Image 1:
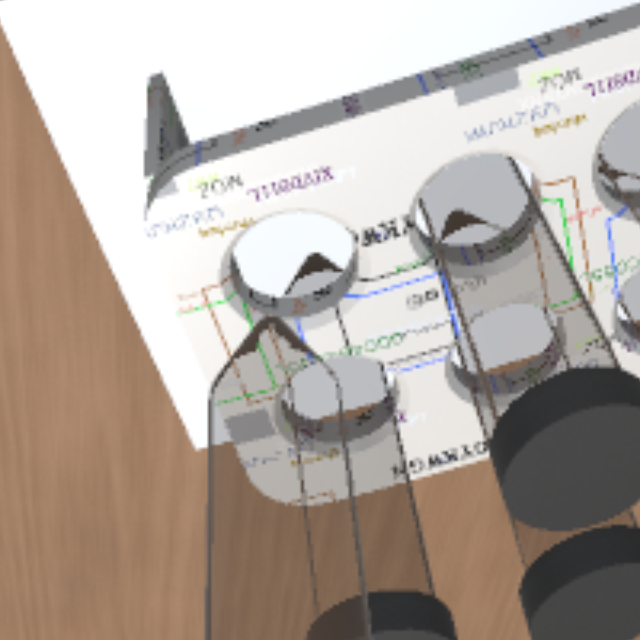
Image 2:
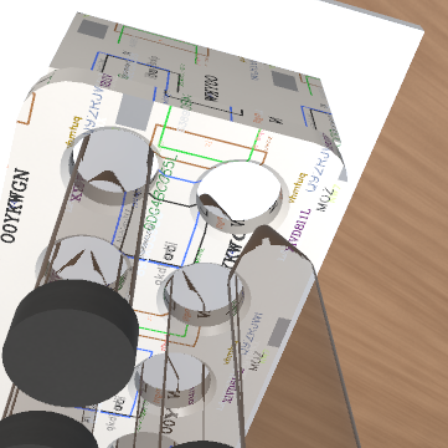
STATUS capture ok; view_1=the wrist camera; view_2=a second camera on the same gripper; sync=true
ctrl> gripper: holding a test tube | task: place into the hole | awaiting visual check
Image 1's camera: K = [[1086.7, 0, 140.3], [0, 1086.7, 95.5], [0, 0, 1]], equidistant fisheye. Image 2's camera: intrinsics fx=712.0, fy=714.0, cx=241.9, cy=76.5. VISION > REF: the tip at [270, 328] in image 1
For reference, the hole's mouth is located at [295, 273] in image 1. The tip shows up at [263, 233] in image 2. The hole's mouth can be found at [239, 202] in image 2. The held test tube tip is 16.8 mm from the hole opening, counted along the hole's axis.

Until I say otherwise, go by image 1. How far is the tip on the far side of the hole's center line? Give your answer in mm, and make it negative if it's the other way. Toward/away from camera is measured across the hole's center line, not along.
-3
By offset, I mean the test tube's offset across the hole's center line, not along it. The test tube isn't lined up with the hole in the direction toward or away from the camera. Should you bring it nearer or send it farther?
Farther
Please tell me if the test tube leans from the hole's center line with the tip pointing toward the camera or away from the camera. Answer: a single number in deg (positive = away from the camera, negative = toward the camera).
+1
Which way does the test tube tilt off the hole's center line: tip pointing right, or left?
right
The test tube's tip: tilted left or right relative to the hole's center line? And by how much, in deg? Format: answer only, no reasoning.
right, 2°
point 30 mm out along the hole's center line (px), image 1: [314, 395]
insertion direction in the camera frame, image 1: [0.03, -0.44, 0.90]
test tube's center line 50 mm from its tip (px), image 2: [296, 422]
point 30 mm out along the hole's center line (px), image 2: [245, 285]
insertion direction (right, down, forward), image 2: [-0.04, -0.41, 0.91]
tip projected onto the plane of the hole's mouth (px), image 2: [259, 191]
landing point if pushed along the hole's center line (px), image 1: [262, 264]
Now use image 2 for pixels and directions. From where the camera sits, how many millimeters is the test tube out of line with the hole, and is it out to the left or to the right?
5 mm, to the right
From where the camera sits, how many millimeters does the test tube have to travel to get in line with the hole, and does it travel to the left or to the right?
5 mm, to the left
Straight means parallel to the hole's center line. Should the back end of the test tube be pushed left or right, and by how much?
Left, 2°
